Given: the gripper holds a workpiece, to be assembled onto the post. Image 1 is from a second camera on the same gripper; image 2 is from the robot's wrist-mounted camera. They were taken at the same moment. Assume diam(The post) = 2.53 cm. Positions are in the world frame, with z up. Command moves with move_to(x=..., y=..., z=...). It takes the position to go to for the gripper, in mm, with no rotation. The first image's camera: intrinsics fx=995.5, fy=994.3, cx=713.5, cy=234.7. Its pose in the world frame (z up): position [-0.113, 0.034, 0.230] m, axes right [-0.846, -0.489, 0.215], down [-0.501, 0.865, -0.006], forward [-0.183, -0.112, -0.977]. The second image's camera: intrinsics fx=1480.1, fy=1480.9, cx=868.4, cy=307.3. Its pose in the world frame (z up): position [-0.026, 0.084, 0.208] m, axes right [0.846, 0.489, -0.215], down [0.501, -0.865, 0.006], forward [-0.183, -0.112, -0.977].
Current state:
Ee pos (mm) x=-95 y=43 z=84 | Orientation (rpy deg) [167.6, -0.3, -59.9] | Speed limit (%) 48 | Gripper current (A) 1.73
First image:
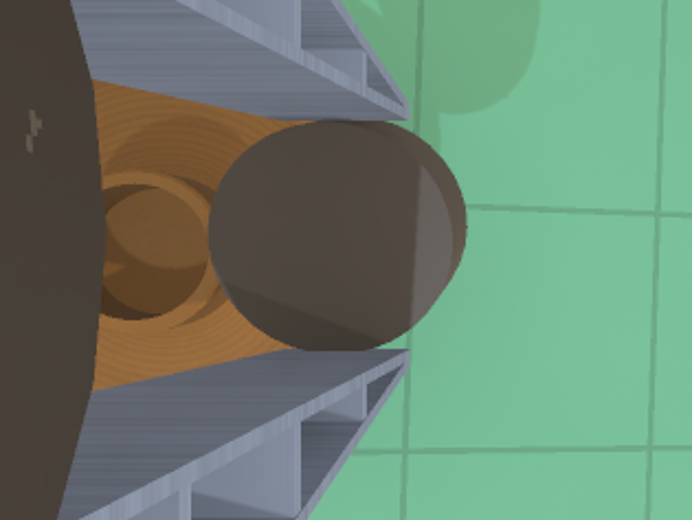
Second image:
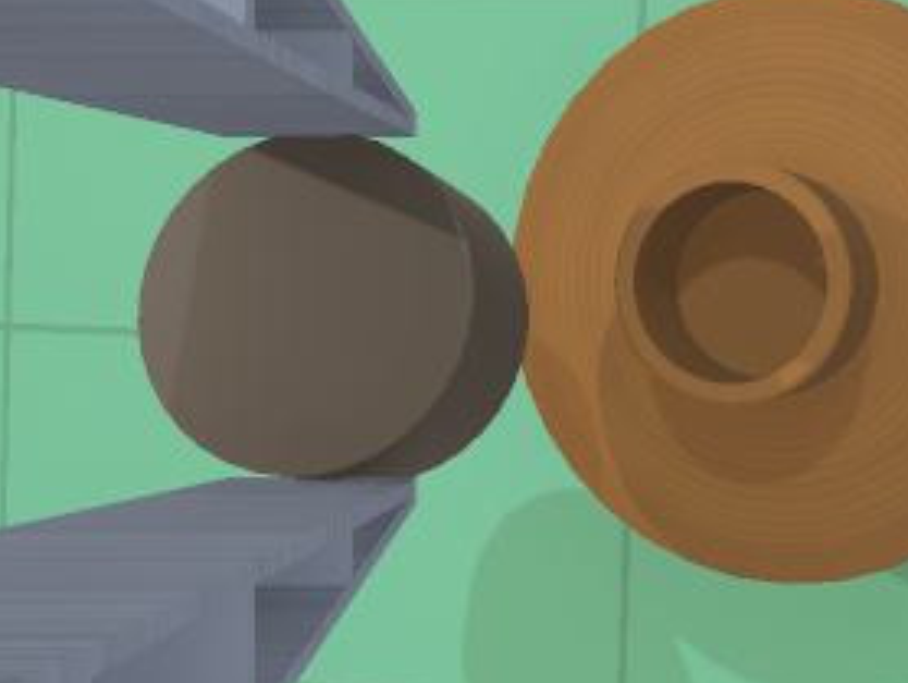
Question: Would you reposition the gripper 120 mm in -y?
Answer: move_to(x=-95, y=-77, z=84)
